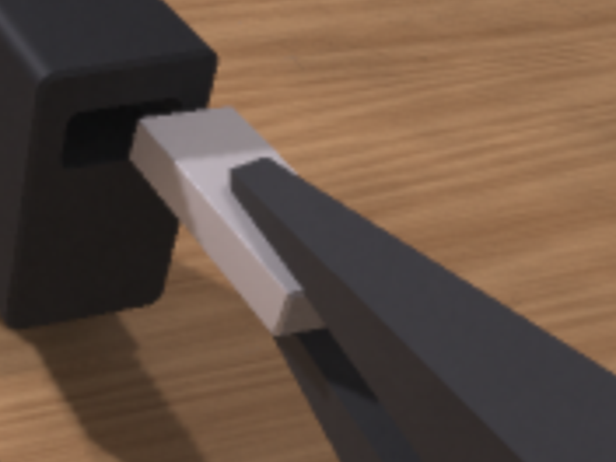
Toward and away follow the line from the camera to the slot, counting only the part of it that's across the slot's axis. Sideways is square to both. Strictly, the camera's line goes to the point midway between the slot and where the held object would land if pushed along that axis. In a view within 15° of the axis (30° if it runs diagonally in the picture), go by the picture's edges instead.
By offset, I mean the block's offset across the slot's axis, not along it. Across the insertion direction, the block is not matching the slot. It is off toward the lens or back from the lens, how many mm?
Back from the lens, 8.0 mm.
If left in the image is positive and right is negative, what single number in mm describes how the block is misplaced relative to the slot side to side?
-8.5 mm
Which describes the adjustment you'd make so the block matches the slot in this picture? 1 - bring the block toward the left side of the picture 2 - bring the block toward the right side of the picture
1
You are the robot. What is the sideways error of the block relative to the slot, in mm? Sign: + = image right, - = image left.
+8.5 mm
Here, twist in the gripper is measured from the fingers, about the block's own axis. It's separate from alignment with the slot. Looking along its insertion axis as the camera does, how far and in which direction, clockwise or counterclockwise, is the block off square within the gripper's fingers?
It's 14° clockwise off square in the fingers.
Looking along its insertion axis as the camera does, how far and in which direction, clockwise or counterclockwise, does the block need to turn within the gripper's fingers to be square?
It needs to turn 14° counterclockwise in the fingers.
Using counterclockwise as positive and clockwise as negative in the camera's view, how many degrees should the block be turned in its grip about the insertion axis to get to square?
+14°
